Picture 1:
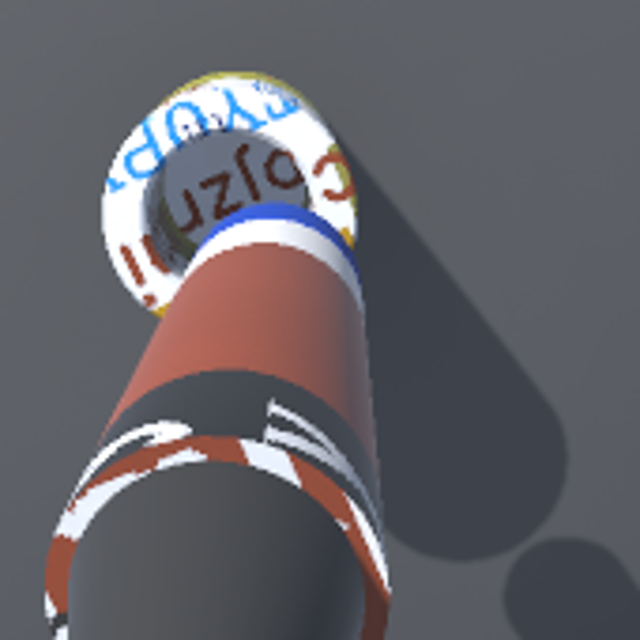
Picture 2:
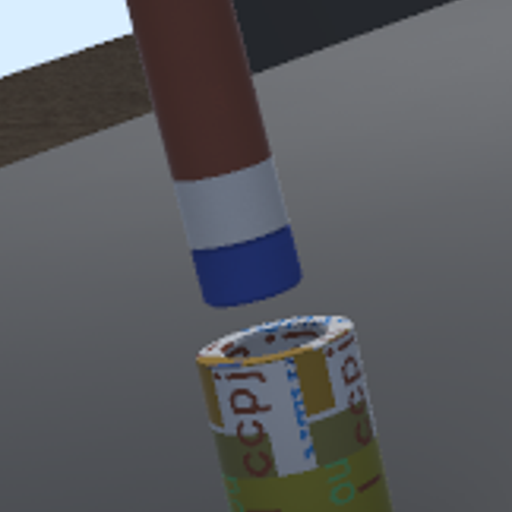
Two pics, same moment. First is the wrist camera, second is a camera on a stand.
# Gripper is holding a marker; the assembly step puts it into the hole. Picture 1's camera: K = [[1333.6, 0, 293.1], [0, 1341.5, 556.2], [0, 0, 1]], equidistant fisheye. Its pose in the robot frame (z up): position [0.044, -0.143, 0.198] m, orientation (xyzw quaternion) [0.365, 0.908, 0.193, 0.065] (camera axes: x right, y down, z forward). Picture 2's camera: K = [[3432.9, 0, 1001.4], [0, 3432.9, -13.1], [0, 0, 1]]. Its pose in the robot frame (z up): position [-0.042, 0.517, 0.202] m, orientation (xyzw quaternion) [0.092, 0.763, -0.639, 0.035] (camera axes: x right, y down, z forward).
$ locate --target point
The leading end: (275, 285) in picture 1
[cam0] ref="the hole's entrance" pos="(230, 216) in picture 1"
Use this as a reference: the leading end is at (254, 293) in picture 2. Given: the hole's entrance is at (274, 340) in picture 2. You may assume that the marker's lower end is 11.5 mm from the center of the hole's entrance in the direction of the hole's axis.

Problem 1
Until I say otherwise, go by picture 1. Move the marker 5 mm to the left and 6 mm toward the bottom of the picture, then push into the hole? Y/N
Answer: No. That move goes the wrong way. Tilt the marker's tail end 2.9° to the right, pivoting on its leading end. Move the marker 5 mm to the left and 6 mm toward the top of the picture. Then push it straight in.
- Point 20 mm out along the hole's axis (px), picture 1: (225, 246)
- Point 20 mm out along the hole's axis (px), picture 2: (252, 240)
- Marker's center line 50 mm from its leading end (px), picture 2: (188, 37)
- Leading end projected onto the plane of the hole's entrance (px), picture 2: (267, 351)
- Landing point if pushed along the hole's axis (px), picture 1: (274, 265)
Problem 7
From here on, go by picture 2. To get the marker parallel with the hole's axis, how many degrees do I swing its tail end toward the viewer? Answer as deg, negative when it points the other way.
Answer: 2.2
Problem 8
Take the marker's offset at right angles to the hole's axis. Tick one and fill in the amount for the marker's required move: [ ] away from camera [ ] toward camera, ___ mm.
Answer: Away from camera, 8 mm
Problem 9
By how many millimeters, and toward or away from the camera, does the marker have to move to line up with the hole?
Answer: 8 mm away from the camera.
